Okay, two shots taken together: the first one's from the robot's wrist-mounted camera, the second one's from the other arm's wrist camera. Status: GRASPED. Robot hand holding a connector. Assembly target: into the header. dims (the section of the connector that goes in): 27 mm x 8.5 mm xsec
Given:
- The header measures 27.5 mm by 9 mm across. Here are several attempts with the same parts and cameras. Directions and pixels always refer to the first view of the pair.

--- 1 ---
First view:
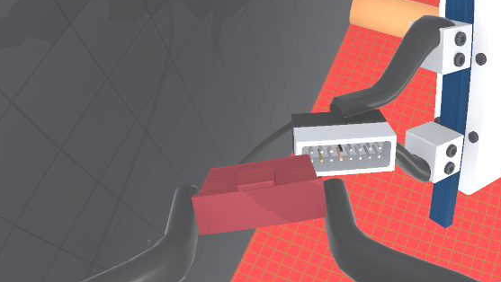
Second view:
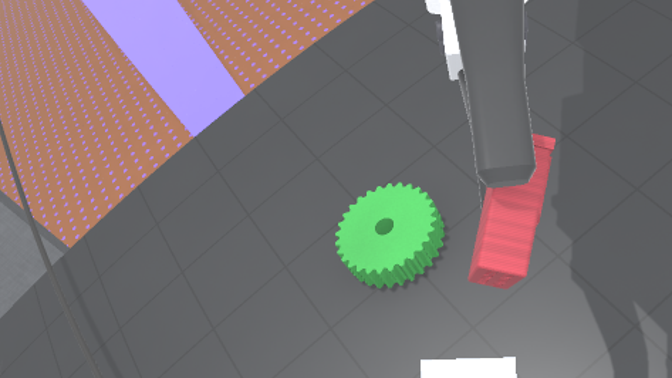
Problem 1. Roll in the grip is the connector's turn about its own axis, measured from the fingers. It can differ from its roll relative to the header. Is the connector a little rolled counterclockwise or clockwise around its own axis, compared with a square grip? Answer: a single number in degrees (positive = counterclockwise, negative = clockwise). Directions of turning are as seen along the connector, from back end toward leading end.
6

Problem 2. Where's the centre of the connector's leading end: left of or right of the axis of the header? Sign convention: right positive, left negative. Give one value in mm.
-24.8

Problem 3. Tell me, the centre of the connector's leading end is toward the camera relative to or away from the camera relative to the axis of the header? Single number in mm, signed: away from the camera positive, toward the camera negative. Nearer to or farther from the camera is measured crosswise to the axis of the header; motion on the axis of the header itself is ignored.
-7.4

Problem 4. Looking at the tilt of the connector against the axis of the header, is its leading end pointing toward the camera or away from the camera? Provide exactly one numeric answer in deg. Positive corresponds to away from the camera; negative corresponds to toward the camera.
13
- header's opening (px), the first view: [346, 157]

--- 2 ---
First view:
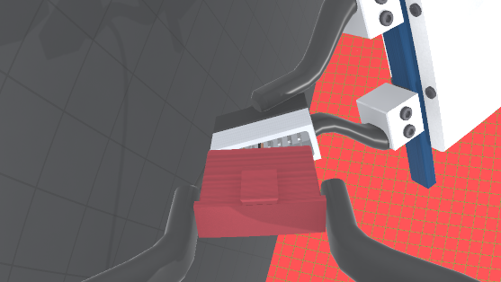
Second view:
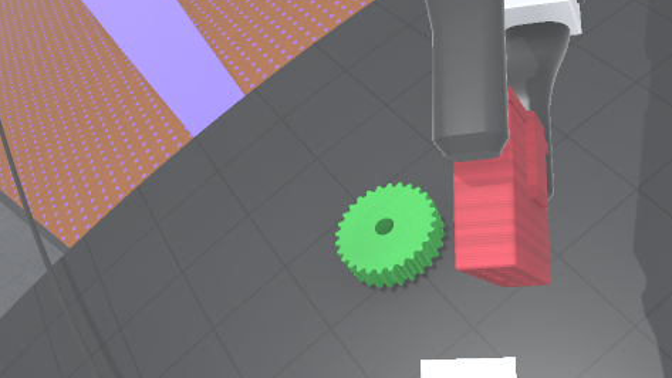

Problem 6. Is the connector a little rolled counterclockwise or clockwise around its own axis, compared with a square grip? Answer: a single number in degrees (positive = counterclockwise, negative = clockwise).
0

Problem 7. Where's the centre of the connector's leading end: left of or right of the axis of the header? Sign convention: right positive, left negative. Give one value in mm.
-1.7

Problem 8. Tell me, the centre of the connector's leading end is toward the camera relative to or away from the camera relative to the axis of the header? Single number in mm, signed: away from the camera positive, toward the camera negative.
-5.4

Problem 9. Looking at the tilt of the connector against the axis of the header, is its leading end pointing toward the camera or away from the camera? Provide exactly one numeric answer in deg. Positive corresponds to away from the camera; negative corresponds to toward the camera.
0
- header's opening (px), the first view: [266, 155]

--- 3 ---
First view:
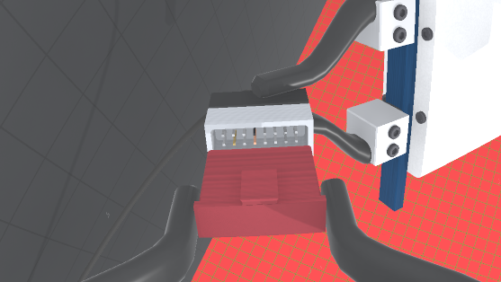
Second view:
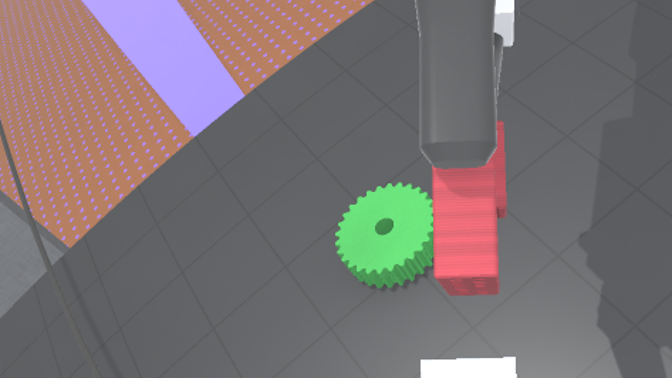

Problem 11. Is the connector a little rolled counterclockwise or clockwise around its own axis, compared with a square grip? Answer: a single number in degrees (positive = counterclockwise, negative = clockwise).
0

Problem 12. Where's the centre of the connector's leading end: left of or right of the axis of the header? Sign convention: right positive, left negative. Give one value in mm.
0.0

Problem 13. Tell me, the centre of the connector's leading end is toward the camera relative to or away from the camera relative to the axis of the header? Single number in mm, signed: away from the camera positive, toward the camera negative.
0.0

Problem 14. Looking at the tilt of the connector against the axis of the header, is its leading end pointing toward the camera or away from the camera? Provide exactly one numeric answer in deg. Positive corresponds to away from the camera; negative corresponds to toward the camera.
0
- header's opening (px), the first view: [259, 141]

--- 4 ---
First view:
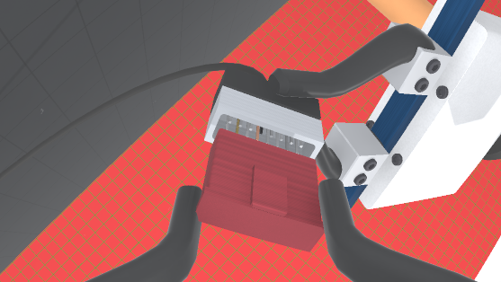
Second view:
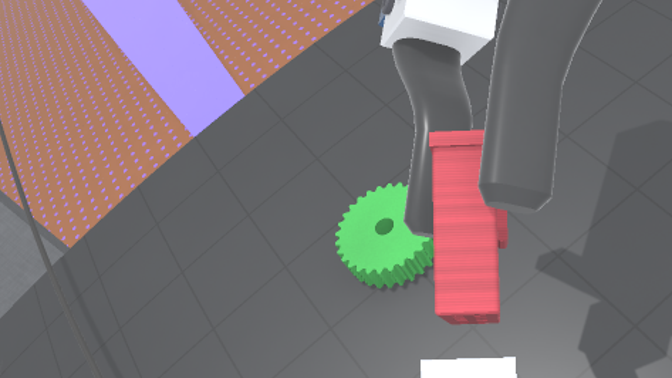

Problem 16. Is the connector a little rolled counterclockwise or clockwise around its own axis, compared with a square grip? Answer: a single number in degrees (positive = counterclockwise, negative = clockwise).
-25

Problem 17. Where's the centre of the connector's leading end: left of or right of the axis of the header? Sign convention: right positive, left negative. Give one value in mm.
0.0

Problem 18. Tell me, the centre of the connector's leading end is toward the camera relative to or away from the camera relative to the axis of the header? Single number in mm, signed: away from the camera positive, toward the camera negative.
0.0

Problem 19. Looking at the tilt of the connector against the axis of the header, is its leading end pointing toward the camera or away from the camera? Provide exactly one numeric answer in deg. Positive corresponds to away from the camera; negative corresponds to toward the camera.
0
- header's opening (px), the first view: [263, 142]

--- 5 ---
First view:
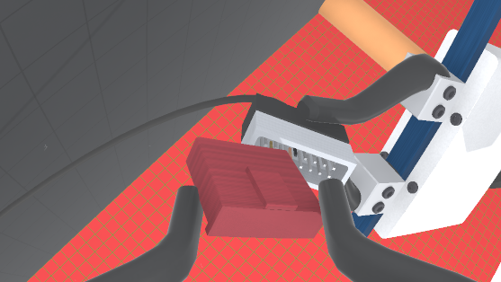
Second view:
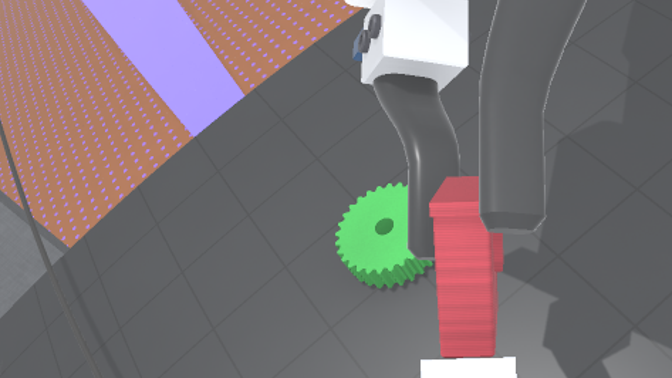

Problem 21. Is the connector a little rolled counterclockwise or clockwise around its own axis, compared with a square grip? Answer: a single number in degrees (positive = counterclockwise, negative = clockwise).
-29

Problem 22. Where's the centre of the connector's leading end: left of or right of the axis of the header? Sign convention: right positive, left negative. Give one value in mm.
-16.1

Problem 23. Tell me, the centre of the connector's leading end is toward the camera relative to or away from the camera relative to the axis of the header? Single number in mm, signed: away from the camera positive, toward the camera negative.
-6.6

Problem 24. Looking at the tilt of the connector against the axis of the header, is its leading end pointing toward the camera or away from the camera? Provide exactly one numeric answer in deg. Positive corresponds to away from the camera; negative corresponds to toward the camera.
-9
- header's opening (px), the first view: [298, 164]

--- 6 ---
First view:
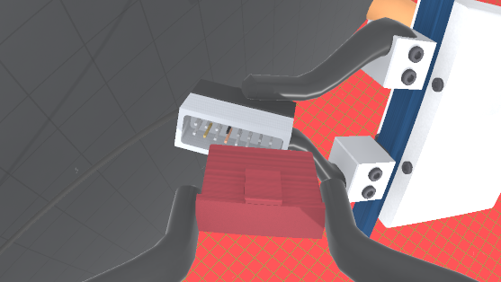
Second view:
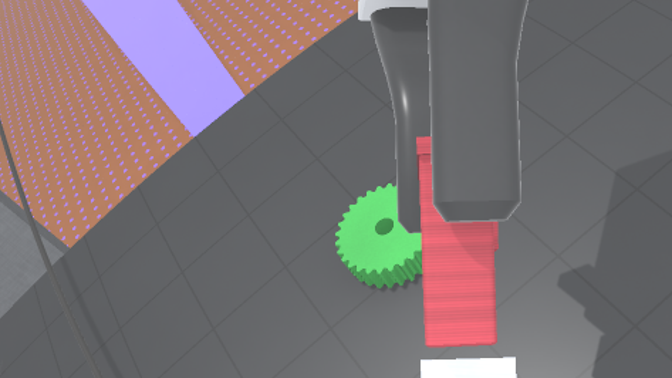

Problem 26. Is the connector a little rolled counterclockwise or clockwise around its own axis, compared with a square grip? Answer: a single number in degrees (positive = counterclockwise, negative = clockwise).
-8

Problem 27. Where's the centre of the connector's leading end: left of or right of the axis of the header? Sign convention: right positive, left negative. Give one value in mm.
9.1

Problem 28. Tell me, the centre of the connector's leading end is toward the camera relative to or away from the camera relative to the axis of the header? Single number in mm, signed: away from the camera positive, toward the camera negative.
1.0
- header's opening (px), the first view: [230, 141]
